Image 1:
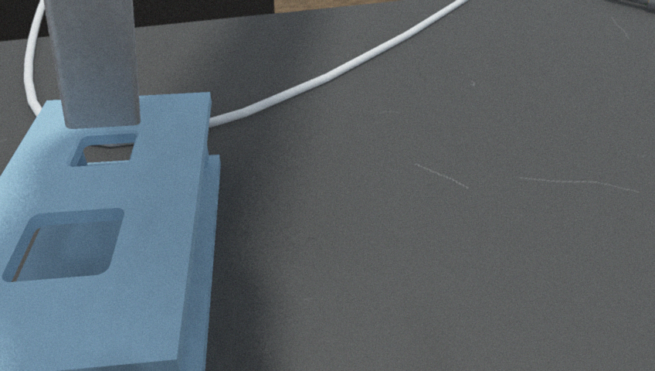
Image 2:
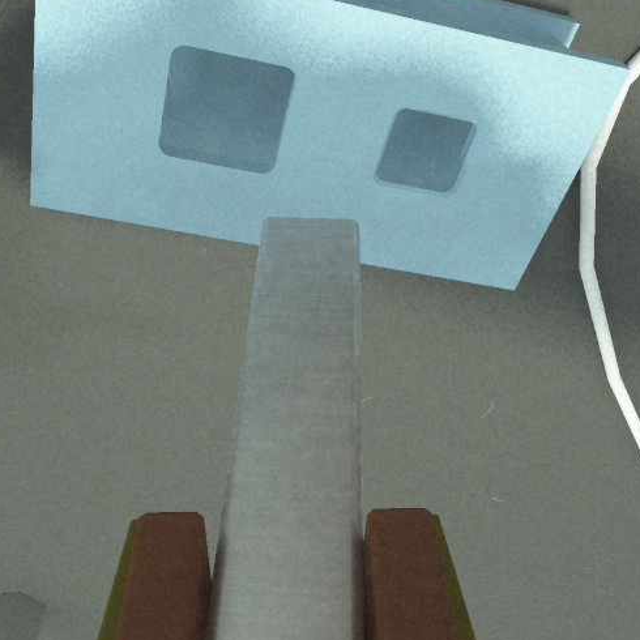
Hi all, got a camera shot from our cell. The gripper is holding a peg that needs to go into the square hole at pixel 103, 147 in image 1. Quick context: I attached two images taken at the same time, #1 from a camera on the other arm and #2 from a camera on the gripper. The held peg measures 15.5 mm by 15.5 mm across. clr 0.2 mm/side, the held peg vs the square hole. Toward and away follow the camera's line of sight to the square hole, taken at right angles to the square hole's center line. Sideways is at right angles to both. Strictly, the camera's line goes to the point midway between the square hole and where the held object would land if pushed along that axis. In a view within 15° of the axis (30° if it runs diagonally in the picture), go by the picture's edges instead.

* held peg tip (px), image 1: (102, 108)
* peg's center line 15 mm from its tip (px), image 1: (95, 47)
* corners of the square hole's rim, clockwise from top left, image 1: (81, 134), (137, 131), (127, 161), (67, 165)
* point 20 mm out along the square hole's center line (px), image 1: (84, 84)
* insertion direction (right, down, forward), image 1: [0.00, 0.79, 0.61]
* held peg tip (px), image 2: (310, 252)
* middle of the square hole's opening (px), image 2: (426, 154)
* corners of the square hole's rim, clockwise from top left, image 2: (399, 108), (481, 125), (451, 196), (374, 181)
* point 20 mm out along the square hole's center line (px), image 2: (447, 212)
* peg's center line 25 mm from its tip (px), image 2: (302, 381)
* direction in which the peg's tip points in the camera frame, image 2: [0.06, -0.67, 0.74]
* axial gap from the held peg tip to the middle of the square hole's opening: 24.2 mm
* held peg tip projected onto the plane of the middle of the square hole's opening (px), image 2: (306, 177)
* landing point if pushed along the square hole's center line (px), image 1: (126, 191)
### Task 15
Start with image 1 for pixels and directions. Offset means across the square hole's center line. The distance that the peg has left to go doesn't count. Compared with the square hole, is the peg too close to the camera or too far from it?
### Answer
Too close
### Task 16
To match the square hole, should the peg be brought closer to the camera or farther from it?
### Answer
Farther
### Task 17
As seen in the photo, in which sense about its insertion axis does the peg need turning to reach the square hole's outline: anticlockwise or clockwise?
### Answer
clockwise
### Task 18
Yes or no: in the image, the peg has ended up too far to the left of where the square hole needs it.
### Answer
No
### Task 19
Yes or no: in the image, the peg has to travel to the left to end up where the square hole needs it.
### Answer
Yes
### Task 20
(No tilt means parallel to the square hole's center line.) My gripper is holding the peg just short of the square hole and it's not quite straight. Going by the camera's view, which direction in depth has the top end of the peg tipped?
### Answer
Toward the camera
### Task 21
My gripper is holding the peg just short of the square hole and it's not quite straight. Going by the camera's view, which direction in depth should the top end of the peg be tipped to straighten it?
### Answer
Away from the camera
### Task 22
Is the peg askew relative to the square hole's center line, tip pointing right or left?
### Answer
left
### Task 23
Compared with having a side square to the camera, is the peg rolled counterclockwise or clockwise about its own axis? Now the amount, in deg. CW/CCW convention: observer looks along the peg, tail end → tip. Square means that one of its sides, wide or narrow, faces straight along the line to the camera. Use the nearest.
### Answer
0°
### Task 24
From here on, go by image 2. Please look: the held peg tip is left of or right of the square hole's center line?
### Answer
left
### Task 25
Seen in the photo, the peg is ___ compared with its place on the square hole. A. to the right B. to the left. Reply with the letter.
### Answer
B
